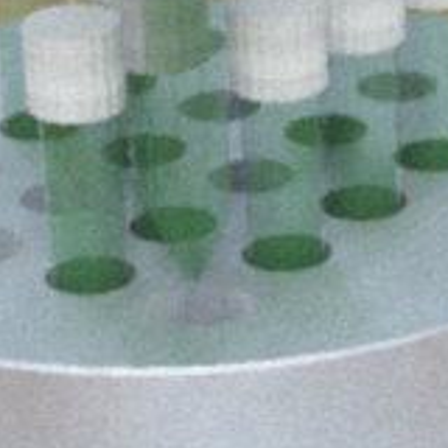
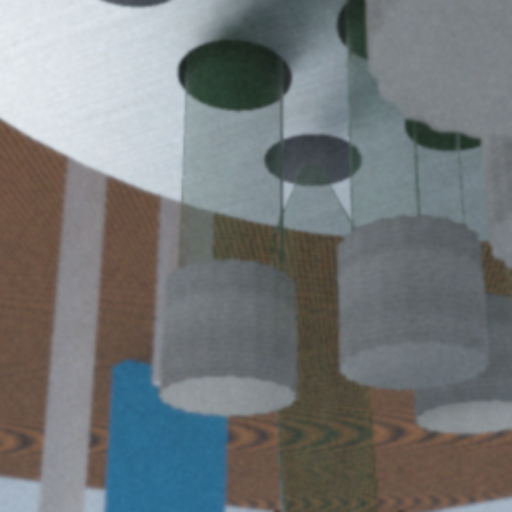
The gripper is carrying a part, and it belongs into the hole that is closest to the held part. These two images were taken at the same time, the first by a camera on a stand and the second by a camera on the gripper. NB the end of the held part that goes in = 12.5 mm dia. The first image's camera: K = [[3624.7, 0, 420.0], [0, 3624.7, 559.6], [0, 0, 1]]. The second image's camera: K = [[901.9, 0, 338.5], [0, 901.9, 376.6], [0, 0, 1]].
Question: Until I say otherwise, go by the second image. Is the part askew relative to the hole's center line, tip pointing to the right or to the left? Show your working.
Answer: Tip at [311, 170]
30 mm back along its center line: [322, 363]
If it were straight, that would be at [313, 365]
The difference has a component of 8.6 px to the right
At about 7.38 px/mm, that's 8.6 / 7.38 = 1.2 mm
Its tail end leans asin(1.2 / 30) = 2° that way, so its tip points to the left
=> Left
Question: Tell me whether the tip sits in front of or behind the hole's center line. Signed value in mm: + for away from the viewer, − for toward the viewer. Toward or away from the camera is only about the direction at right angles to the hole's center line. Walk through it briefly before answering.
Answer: The second image: tip at [311, 170], hole at [313, 161]
The first image: tip at [193, 277], hole at [205, 305]
Let g be the gap along the axis, d the offset away from the second image's camera, and s the offset to the right in the second image
s ≈ -0.3 mm
In the second image it looks 1.4 mm out along the axis: 0.85 g + 0.52 d = 1.4
In the first image it looks 4.4 mm out along the axis: 0.9 g - 0.38 d + 0.19 s = 4.4
Solving: g = 3.6 mm, d = -3.2 mm
=> -3.2
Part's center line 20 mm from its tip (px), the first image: [189, 158]
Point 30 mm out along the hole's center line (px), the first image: [195, 128]
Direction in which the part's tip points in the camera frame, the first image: [0.00, 0.89, 0.46]
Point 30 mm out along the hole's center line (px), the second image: [315, 348]
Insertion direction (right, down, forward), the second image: [-0.02, -0.95, 0.31]
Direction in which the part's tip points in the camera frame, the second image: [-0.06, -0.94, 0.32]
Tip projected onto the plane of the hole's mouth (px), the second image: [311, 149]
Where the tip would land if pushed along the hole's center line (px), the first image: [194, 298]
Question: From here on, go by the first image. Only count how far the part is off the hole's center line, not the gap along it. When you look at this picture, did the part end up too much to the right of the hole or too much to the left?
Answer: left
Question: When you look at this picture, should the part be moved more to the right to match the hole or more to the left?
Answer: right
